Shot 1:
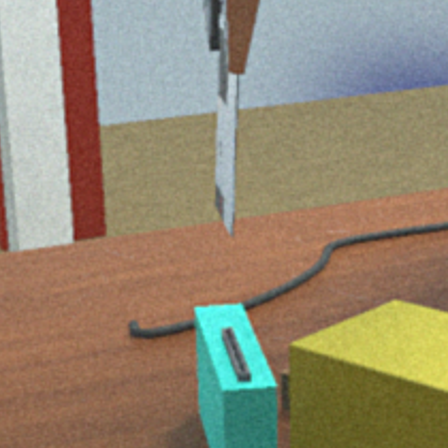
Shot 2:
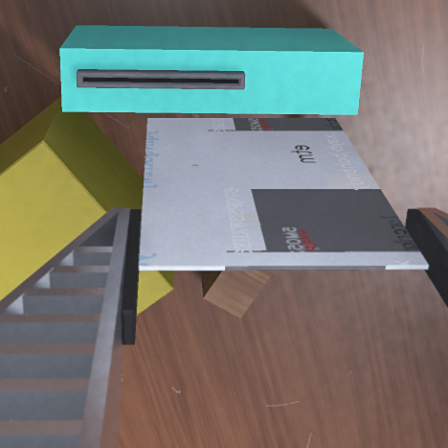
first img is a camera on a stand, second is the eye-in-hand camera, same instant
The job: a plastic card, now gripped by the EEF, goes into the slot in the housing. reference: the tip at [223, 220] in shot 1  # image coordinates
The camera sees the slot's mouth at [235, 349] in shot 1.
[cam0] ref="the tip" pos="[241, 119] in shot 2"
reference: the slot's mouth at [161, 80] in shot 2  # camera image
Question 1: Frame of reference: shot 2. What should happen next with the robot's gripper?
Swing the plastic card's back end 3.6° up in the image, pivoting on its tip. Shift the plastic card 23 mm left. Then slide it straight in.
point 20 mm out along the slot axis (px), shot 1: [233, 305]
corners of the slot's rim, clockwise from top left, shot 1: [225, 328], [228, 328], [245, 370], [241, 371]
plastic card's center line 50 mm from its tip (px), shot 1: [227, 107]
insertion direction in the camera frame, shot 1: [0.03, 0.93, 0.36]
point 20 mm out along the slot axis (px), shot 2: [160, 94]
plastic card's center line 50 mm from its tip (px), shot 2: [261, 189]
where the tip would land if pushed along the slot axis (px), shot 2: [227, 80]
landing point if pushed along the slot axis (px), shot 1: [227, 331]
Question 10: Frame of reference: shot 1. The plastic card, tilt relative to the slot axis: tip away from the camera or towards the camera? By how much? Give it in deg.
towards, 0.5°
